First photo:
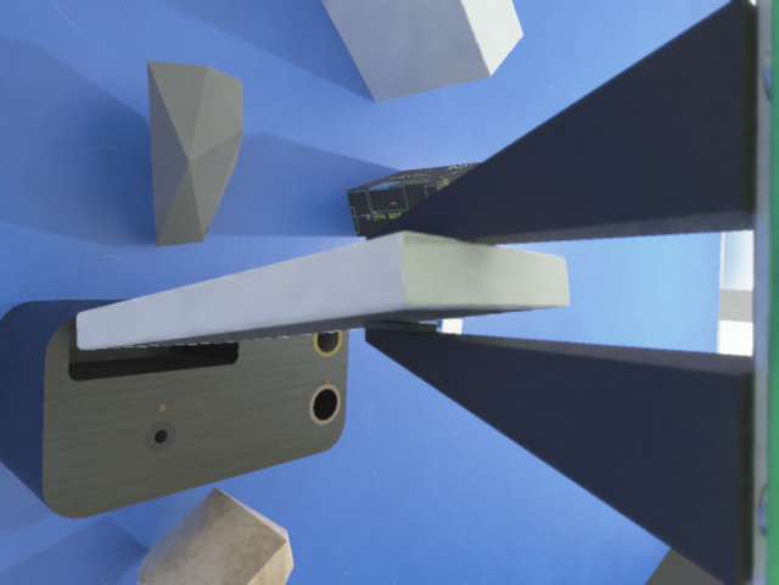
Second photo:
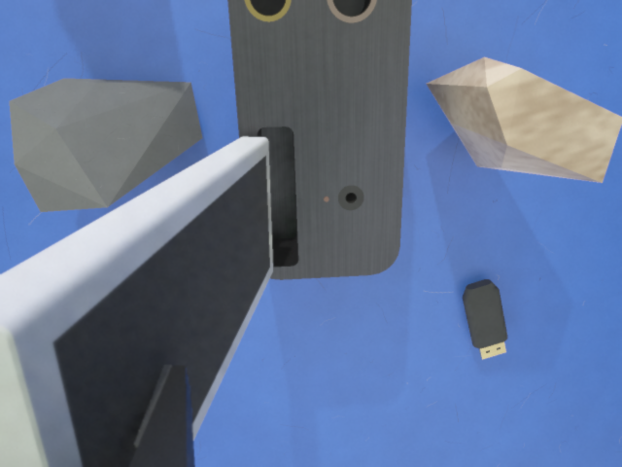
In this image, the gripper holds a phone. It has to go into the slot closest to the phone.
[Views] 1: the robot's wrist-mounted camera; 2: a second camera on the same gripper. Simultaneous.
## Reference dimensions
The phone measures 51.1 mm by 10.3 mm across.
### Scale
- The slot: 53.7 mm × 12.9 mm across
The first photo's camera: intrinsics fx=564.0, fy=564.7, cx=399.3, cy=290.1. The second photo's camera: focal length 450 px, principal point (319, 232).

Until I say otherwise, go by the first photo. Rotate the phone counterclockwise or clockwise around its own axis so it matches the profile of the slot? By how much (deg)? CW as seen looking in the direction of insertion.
Counterclockwise, 1°
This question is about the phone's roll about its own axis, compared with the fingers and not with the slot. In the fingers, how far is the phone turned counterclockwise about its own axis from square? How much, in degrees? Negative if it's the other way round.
-1
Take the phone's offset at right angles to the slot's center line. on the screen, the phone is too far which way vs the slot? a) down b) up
b
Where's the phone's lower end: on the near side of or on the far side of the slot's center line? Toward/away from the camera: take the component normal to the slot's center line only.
Near side
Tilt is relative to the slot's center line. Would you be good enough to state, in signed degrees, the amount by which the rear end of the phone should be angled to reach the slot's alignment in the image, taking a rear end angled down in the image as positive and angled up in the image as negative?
+10°
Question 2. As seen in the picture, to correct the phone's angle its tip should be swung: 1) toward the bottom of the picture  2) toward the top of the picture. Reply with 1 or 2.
2
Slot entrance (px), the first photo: (163, 351)
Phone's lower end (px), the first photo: (167, 328)
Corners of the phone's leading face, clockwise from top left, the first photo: (76, 311), (240, 311), (241, 341), (76, 349)
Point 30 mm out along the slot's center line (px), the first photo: (213, 366)
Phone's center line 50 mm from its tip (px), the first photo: (264, 313)
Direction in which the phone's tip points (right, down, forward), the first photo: [-0.75, 0.12, 0.65]
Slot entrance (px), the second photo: (278, 200)
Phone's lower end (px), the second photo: (257, 208)
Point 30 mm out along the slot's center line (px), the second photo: (277, 229)
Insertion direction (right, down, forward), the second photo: [-0.07, -0.36, 0.93]
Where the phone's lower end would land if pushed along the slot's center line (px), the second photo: (257, 204)
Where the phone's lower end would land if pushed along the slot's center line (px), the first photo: (160, 326)
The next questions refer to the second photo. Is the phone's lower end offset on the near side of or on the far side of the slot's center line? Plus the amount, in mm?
Far side, 2 mm
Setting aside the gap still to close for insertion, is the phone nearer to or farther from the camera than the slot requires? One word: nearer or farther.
farther
